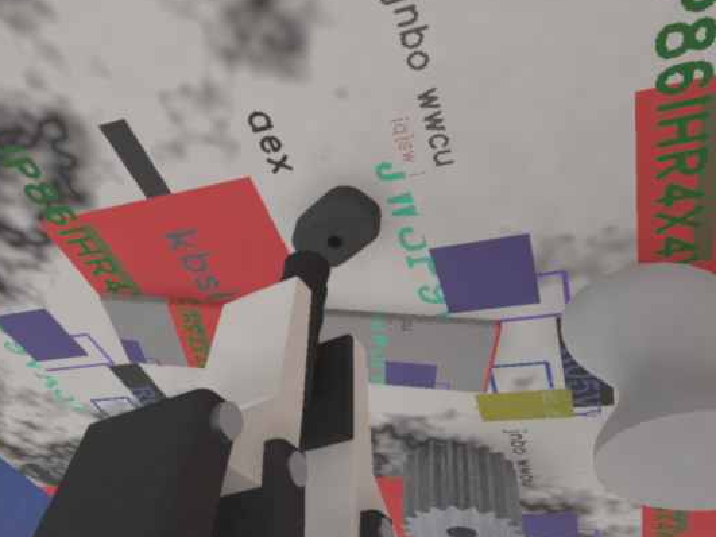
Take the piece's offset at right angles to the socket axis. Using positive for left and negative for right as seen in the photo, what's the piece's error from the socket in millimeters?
+6 mm
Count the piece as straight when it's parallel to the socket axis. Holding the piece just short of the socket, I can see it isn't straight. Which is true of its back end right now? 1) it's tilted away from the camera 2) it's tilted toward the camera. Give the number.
2
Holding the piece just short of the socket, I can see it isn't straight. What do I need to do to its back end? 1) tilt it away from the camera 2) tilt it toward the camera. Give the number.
1
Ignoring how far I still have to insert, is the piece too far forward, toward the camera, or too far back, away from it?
It's too far back.
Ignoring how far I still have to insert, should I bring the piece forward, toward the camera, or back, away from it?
I should bring it forward.
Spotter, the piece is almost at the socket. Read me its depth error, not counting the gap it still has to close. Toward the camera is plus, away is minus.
-1 mm
